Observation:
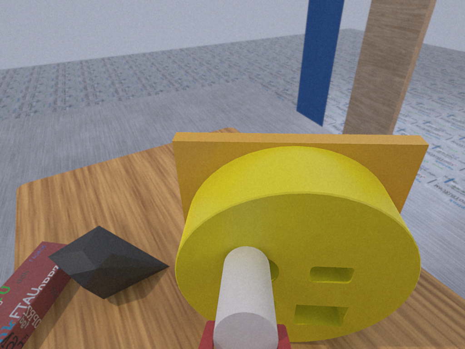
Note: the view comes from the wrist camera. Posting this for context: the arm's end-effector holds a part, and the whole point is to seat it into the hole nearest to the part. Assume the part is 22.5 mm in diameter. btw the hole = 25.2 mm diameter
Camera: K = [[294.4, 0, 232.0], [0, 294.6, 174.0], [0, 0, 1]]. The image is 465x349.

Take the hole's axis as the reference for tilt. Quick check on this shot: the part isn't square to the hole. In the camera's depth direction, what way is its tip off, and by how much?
Away from the camera, 20°
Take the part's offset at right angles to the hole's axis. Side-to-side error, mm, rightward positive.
-4.3 mm
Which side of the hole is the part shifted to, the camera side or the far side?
The camera side, 9.2 mm.
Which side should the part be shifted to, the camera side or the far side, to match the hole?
The far side, 9.2 mm.
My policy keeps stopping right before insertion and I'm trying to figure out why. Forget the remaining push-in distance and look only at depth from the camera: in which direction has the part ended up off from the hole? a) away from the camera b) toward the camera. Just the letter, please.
b
